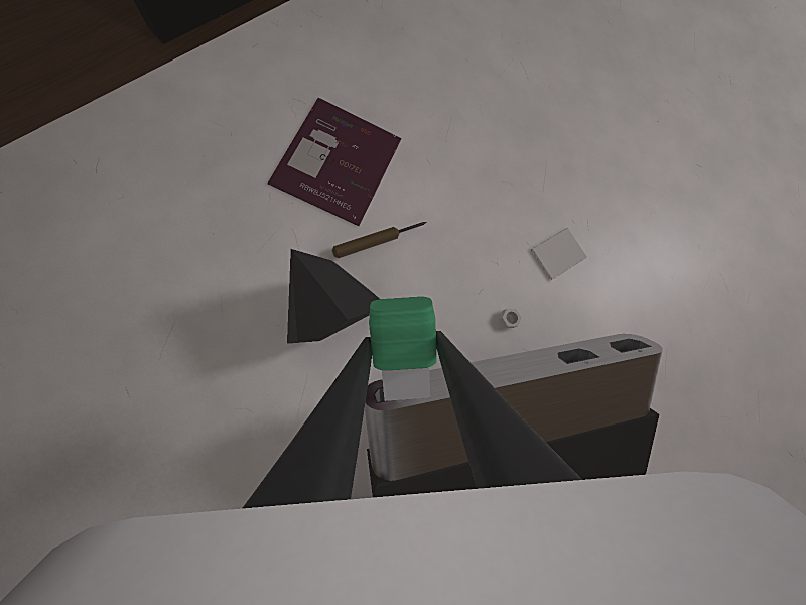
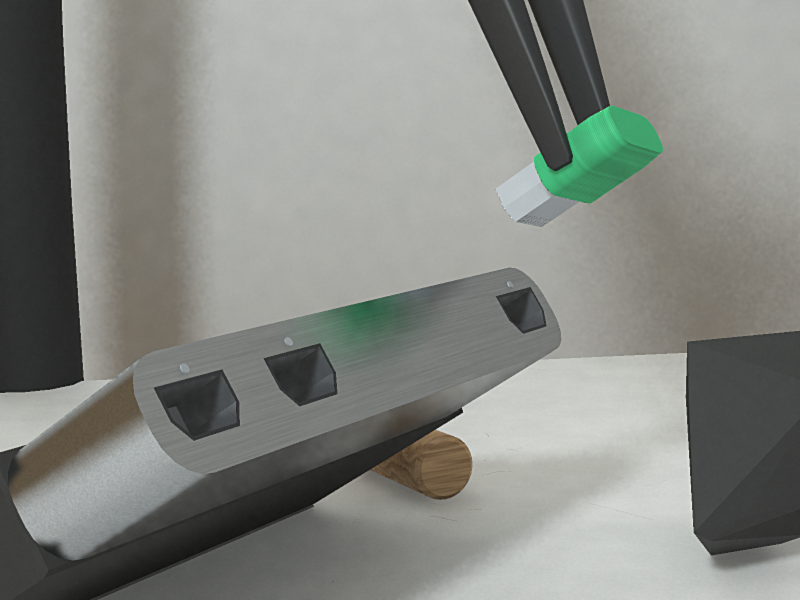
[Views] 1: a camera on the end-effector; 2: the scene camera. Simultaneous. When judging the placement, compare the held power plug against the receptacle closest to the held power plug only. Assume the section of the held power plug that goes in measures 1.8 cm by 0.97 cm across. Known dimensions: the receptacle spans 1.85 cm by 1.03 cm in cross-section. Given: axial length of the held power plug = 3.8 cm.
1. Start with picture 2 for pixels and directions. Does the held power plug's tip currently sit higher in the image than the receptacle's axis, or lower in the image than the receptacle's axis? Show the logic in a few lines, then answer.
Tip at x=521, y=209, receptacle at x=524, y=310
Gap along the axis ≈ 14.4 mm
Pushed straight in, it lands at x=480, y=237
Its miss has a component of 85.3 px up in the image
Scale that way ≈ 3.75 px/mm
Offset = 85.3 / 3.75 = 22.7 mm
Answer: higher

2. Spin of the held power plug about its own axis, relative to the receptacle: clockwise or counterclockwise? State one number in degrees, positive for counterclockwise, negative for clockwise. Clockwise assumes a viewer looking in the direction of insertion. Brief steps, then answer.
Across its tip, its midline runs from x=514, y=193 to x=528, y=225
Matched to the receptacle, that would run from x=512, y=193 to x=530, y=225
So it's rolled about 13° clockwise
Answer: -13
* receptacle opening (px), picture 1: x=394, y=392
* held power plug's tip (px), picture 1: x=407, y=392
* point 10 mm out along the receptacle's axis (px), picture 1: x=392, y=373
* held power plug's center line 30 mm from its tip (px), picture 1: x=402, y=324
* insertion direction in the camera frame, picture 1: [0.06, 0.94, 0.35]
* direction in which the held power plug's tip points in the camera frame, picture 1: [0.06, 0.94, 0.35]
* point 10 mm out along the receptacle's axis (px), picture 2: x=552, y=292
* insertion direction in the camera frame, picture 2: [-0.70, 0.48, 0.52]
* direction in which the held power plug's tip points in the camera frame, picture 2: [-0.70, 0.48, 0.52]
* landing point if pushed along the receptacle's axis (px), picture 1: x=409, y=421

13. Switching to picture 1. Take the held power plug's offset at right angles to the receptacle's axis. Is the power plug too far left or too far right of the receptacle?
right

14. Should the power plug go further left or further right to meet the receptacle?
left
